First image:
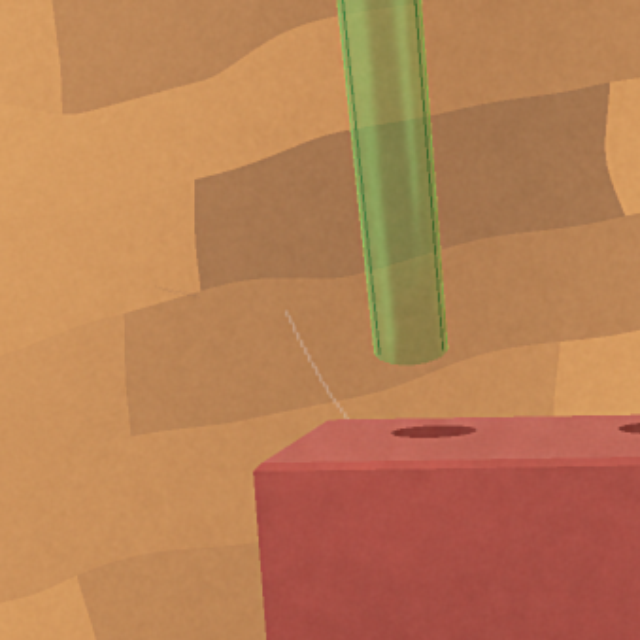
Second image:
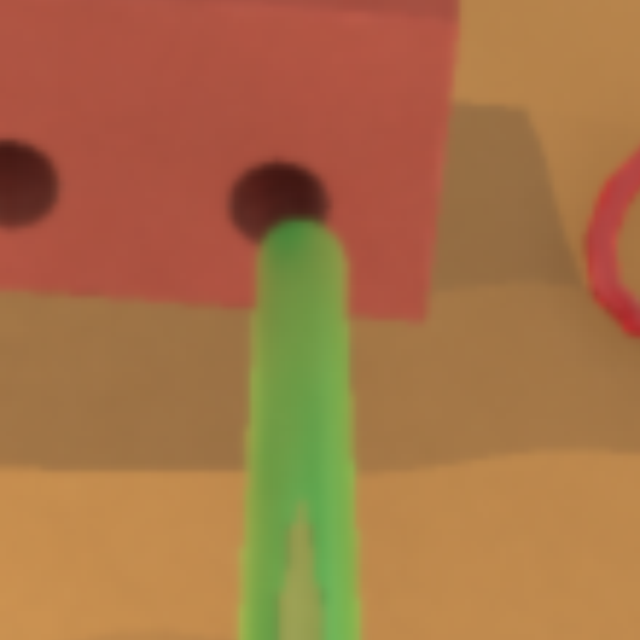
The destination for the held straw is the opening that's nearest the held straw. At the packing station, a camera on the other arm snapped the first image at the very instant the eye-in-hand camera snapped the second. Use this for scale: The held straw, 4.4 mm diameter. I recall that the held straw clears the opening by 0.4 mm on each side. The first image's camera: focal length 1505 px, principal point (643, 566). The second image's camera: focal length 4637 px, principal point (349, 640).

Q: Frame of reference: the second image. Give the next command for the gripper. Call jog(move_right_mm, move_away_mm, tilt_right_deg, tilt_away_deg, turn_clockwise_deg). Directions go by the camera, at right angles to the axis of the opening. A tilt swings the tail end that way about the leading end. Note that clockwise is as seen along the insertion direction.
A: jog(-1.2, -0.4, 0, 19, 0)
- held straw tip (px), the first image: (411, 349)
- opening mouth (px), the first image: (434, 431)
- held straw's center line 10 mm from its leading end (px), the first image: (396, 186)
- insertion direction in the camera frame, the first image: [0.02, 0.97, 0.23]
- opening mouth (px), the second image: (279, 206)
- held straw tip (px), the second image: (300, 263)
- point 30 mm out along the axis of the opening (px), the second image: (270, 538)
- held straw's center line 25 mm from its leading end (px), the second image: (300, 375)
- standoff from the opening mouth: 4.9 mm
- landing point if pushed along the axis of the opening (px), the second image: (301, 213)
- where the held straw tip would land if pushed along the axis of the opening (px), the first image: (415, 430)
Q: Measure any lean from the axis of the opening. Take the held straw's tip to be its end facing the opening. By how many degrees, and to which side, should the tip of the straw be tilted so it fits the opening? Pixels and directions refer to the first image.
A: 2° to the left
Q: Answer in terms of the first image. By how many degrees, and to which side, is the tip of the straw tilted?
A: 2° to the right
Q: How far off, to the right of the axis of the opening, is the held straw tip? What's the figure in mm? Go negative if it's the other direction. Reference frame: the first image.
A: -1.1
